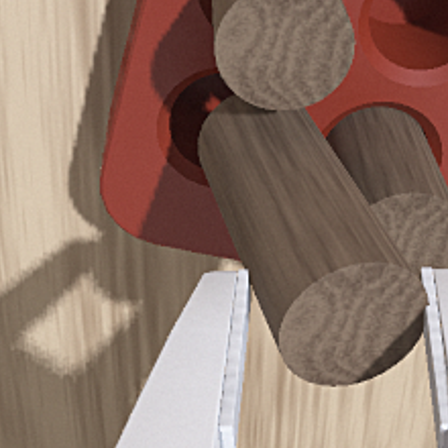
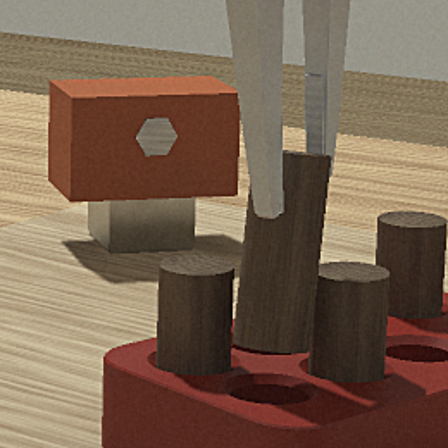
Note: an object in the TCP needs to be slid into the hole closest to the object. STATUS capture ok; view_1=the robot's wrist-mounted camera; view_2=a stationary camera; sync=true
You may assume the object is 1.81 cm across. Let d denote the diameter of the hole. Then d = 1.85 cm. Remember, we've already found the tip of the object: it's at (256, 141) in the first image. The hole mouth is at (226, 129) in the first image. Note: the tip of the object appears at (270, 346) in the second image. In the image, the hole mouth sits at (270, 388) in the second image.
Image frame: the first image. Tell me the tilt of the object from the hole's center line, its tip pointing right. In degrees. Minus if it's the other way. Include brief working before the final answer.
Tip at (256, 141)
30 mm back along its center line: (314, 251)
If it were straight, that would be at (272, 259)
The difference has a component of 43.1 px right
At about 7.98 px/mm, that's 43.1 / 7.98 = 5.4 mm
Its tail end leans asin(5.4 / 30) = 10° that way, so its tip points left
So: -10
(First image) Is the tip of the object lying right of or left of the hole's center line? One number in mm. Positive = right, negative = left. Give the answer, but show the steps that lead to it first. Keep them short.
Tip at (256, 141), hole at (226, 129)
Gap along the axis ≈ 8.6 mm
Pushed straight in, it lands at (252, 115)
Its miss has a component of 27.8 px right
Scale that way ≈ 6.24 px/mm
Offset = 27.8 / 6.24 = 4.5 mm
So: 4.5
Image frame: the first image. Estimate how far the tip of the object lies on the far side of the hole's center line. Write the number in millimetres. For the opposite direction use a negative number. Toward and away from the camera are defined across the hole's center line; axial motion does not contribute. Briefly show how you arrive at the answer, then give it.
The first image: tip at (256, 141), hole at (226, 129)
The second image: tip at (270, 346), hole at (270, 388)
Let g be the gap along the axis, d the offset away from the first image's camera, and s the offset to the right in the first image
s ≈ 4.5 mm
In the first image it looks 2.2 mm out along the axis: 0.48 g + 0.87 d - 0.03 s = 2.2
In the second image it looks 9.8 mm out along the axis: 0.95 g - 0.13 d + 0.29 s = 9.8
Solving: g = 8.7 mm, d = -2.1 mm
So: -2.1
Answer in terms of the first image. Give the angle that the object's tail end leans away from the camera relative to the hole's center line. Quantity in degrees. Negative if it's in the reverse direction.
0
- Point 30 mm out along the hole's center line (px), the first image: (235, 237)
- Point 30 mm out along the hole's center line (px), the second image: (275, 263)
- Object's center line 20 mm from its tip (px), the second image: (280, 261)
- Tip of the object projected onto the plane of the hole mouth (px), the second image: (269, 381)
